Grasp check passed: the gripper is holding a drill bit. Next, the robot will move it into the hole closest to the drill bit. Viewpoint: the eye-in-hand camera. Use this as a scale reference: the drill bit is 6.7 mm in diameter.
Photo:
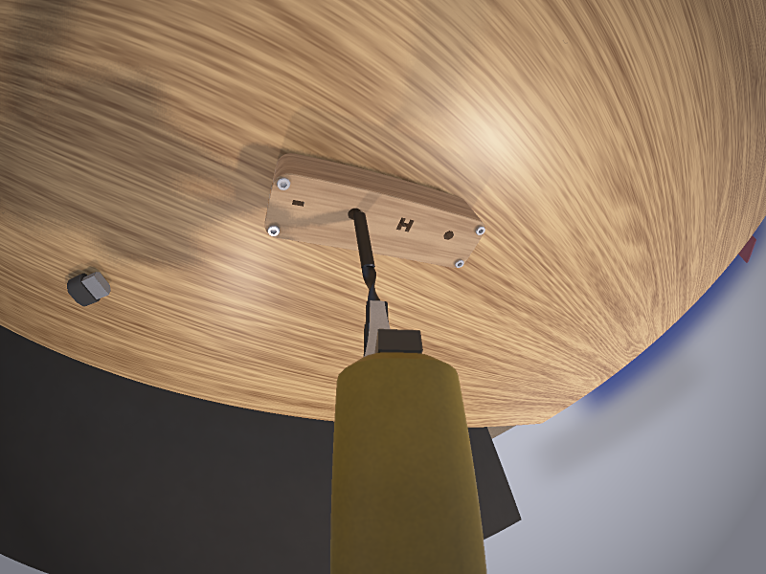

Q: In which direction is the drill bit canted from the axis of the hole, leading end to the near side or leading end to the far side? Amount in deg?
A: near side, 19°
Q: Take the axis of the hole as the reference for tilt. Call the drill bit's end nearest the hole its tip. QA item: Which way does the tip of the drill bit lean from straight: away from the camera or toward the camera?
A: The tip leans 19° toward the camera.
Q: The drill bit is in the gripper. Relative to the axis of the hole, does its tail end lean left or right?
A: left
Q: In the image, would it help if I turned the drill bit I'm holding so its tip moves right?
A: No
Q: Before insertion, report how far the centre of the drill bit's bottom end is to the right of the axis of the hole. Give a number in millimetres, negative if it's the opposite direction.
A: 2
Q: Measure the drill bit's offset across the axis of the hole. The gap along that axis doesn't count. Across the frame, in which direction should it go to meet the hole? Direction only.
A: left
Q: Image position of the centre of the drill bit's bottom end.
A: (359, 214)
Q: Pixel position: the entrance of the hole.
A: (354, 213)
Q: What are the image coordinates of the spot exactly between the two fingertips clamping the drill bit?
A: (375, 316)
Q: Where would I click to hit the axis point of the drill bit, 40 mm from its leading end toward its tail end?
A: (370, 281)
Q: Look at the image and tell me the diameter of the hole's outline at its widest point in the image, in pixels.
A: 13 px
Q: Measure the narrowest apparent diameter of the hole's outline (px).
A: 11 px
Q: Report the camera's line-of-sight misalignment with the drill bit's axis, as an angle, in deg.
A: 51°
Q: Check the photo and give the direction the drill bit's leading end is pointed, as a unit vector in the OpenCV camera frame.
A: [-0.17, -0.89, 0.42]
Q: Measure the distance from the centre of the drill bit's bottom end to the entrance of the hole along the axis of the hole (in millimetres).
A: 1 mm
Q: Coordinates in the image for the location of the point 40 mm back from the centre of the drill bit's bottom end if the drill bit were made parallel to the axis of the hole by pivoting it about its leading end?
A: (373, 262)
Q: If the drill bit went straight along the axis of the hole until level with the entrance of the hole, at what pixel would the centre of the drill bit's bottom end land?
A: (358, 213)
